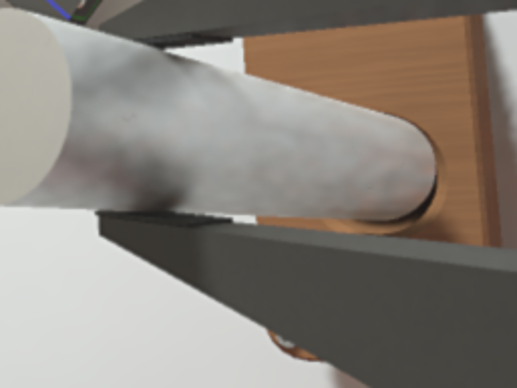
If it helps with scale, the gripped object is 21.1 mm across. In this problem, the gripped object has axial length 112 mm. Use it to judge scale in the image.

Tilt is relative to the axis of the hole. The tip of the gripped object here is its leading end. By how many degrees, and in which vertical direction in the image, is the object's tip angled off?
5° down
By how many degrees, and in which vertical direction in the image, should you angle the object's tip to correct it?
5° up
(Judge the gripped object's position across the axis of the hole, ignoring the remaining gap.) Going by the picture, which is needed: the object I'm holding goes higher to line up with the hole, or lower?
lower
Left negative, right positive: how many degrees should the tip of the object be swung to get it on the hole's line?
-11°
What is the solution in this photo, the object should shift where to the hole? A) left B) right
A
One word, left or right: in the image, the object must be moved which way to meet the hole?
left
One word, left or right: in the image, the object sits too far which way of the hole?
right
